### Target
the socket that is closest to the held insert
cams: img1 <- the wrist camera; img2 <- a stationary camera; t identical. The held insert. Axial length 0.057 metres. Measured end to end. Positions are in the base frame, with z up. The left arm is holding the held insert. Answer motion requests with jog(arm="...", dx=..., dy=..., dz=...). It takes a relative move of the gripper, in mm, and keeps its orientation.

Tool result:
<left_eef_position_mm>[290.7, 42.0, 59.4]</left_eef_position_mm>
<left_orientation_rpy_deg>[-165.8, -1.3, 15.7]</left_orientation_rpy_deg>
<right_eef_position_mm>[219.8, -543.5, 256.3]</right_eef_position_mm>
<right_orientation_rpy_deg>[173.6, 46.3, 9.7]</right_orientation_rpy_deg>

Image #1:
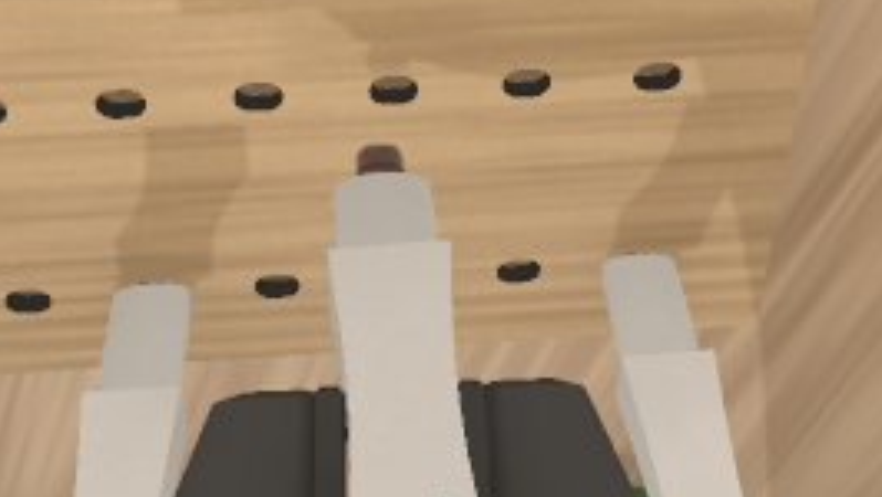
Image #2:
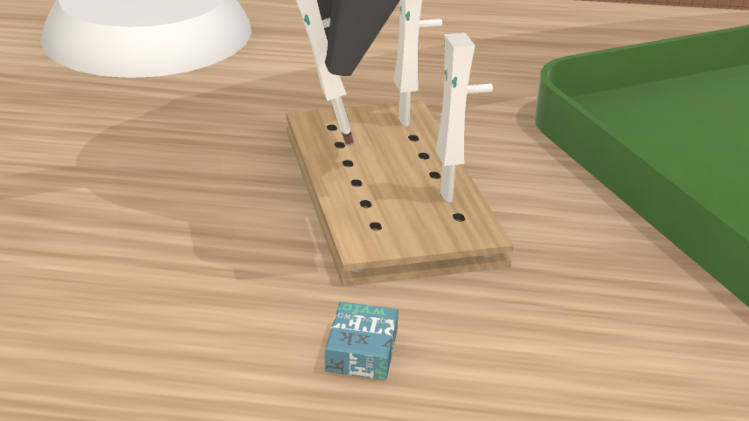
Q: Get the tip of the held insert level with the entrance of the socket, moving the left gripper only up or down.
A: jog(arm="left", dx=0.0, dy=0.0, dz=-8.7)
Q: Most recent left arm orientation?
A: [-165.8, -1.3, 15.7]
